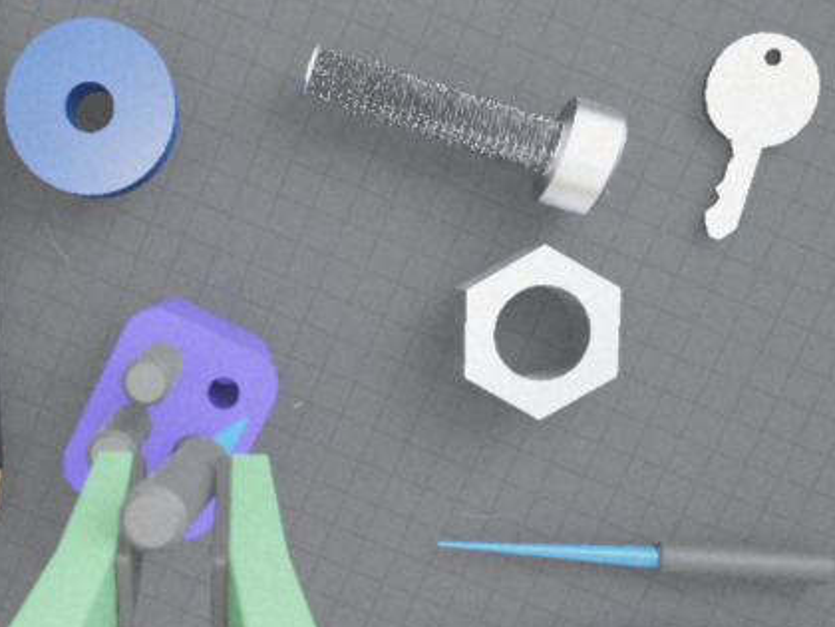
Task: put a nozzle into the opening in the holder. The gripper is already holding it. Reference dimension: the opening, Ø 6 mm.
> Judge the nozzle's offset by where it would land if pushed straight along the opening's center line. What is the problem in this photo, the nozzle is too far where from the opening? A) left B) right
B

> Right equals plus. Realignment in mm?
-3.9 mm

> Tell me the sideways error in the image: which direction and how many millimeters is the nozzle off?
Right, 3.9 mm

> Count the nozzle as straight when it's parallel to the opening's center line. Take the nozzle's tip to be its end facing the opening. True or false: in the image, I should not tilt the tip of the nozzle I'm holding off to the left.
False

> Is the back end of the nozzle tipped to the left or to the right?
left

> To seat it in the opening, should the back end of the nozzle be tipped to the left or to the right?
right

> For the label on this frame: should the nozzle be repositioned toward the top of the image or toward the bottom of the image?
Top

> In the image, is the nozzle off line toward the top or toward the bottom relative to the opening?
Toward the bottom
